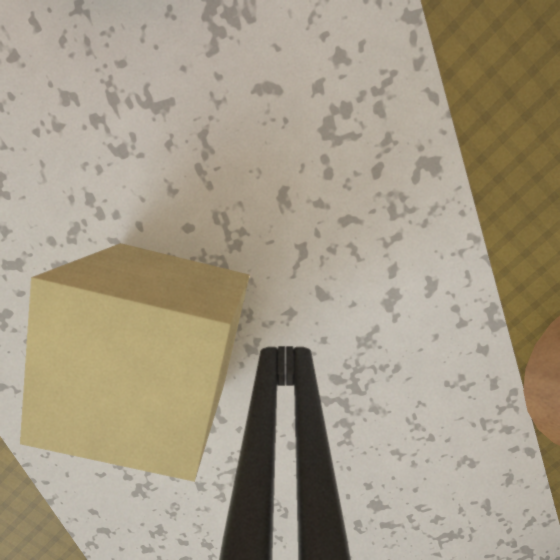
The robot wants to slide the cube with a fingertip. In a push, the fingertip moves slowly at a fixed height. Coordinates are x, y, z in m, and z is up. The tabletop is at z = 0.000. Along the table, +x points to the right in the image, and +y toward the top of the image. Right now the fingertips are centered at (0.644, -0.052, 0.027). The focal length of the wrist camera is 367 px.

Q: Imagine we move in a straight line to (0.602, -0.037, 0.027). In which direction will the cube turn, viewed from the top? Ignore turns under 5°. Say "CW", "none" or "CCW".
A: CCW

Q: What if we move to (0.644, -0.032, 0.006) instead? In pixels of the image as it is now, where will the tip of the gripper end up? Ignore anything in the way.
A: (286, 280)

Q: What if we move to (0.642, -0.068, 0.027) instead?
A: (278, 392)

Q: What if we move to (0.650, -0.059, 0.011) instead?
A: (301, 348)
